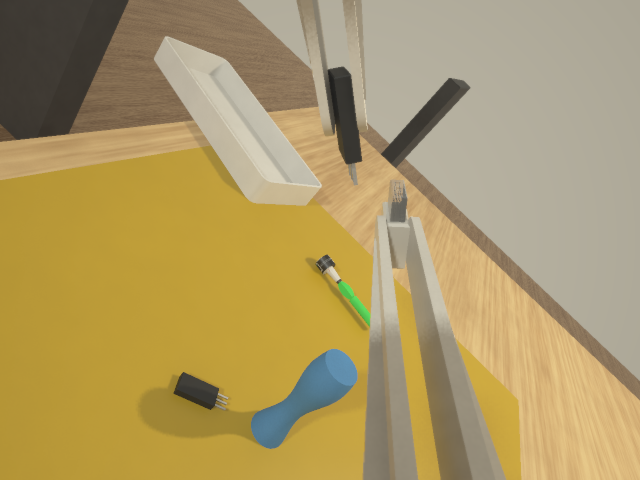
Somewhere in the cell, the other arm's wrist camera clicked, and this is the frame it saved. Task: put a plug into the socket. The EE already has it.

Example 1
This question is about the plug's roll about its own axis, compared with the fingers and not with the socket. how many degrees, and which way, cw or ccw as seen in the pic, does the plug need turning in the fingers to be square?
11° cw
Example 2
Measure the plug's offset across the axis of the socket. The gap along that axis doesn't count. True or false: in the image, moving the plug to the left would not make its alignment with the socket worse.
False
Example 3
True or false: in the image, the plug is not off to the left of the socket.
False
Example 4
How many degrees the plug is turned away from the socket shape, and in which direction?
11° counterclockwise
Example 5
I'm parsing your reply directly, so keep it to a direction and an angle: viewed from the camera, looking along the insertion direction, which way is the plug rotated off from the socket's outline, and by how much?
counterclockwise 11°
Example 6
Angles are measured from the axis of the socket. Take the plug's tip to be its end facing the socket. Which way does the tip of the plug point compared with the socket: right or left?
Right
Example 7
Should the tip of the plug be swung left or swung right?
It should be swung left.
